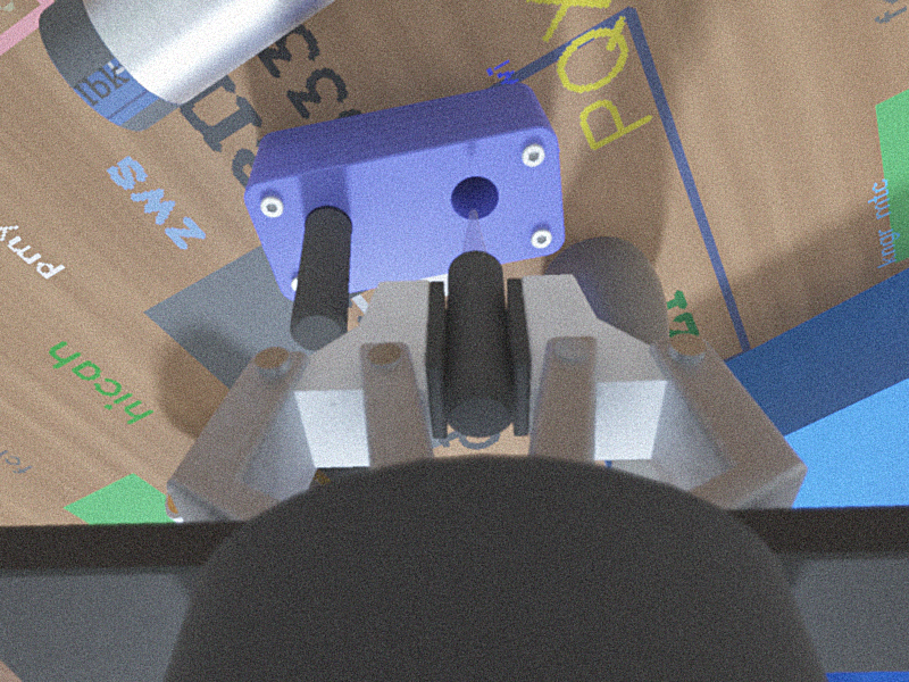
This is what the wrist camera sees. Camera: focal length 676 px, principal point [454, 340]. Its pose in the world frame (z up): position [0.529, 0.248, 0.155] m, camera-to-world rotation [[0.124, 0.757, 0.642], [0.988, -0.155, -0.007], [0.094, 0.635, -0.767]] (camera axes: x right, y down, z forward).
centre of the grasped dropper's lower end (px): [473, 211]
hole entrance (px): [474, 198]
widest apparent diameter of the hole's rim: 49 px
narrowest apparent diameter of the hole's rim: 43 px
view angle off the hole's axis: 28.6°
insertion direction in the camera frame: [-0.09, -0.63, 0.77]
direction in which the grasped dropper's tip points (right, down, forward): [0.01, -0.64, 0.77]
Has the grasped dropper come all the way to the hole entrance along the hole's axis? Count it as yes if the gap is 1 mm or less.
no
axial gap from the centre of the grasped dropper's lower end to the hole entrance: 7 mm
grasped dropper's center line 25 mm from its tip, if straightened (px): [489, 280]
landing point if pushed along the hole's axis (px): [469, 195]
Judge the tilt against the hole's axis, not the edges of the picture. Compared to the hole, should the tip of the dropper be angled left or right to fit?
Left.
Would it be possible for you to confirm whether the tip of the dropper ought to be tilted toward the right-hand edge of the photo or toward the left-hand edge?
It ought to be tilted toward the left-hand edge.
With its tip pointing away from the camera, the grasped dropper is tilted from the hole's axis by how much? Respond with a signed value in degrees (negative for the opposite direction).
1.5
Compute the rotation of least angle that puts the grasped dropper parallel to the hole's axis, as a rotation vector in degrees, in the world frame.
[-6, 1, 0]
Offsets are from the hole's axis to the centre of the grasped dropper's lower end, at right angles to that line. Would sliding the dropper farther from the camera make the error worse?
No
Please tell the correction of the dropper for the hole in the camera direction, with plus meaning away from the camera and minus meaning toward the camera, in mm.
+1 mm
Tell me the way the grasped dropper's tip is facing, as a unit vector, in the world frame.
[0.02, 0.10, -1.00]
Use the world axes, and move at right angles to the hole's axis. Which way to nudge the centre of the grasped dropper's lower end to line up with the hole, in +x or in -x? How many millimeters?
1 mm +x
